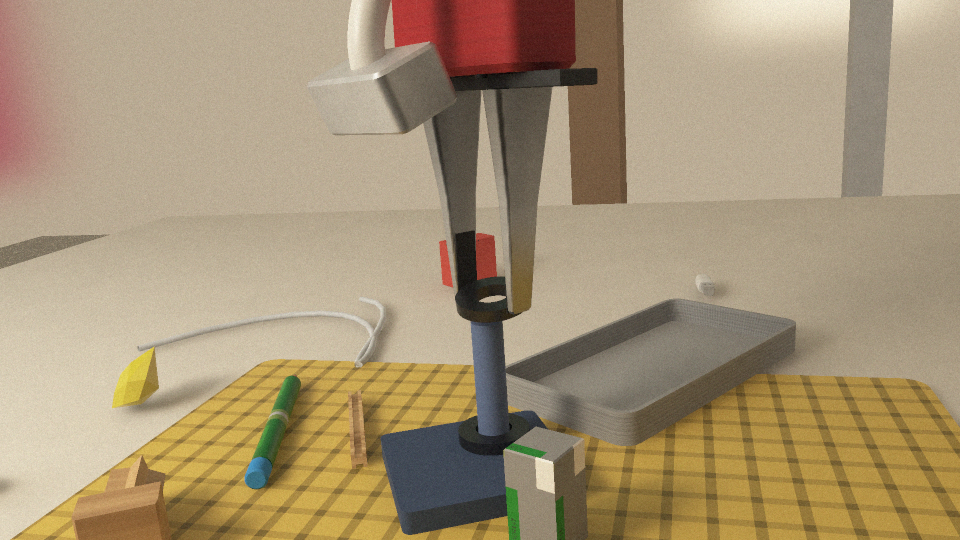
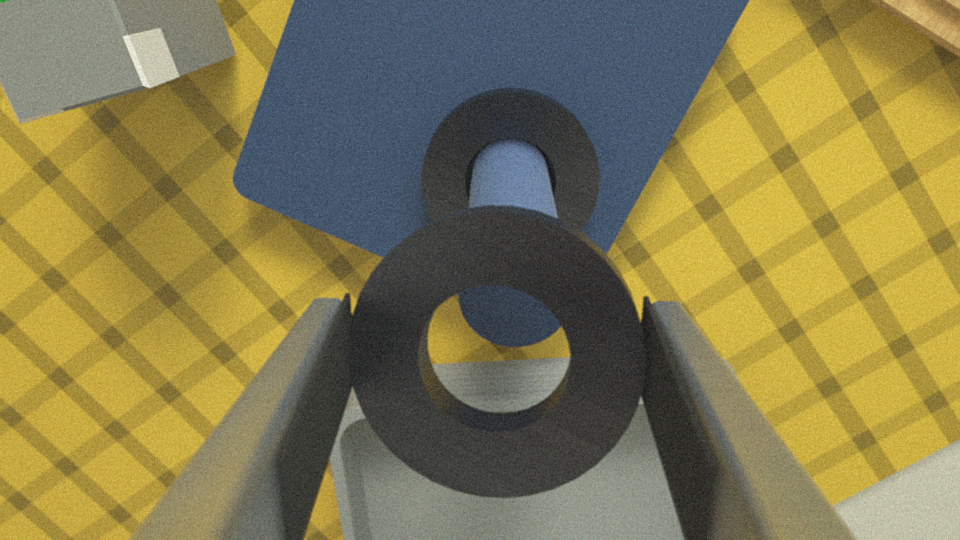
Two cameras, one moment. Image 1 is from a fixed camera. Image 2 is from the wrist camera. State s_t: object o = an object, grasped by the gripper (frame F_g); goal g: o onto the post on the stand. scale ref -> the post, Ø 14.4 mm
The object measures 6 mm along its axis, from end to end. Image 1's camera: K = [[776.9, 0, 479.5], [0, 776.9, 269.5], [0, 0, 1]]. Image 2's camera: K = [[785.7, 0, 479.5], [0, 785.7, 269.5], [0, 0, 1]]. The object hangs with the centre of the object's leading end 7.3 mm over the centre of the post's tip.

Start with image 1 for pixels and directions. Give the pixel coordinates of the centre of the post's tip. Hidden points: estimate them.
(486, 320)
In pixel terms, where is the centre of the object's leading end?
(493, 304)
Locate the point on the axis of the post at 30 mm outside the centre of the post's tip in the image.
(481, 255)
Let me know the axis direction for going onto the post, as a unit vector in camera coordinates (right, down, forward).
[0.07, 0.97, 0.24]
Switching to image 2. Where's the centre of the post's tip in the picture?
(515, 295)
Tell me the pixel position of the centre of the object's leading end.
(498, 344)
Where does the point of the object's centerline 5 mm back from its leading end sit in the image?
(494, 358)
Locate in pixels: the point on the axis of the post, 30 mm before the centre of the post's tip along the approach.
(522, 431)
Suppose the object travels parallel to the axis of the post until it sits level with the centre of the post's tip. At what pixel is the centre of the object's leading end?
(498, 318)
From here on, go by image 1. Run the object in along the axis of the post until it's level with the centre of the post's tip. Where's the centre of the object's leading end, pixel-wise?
(494, 320)
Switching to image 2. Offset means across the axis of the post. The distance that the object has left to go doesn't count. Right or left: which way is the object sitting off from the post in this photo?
left
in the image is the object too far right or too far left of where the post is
too far left
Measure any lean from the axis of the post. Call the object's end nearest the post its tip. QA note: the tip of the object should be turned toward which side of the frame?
Left
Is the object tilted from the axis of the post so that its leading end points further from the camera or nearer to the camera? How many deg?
Further, 10°
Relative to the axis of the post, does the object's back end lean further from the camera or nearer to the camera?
Nearer
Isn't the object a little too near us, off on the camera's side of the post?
No
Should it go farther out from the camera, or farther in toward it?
Farther in toward the camera, 3 mm.
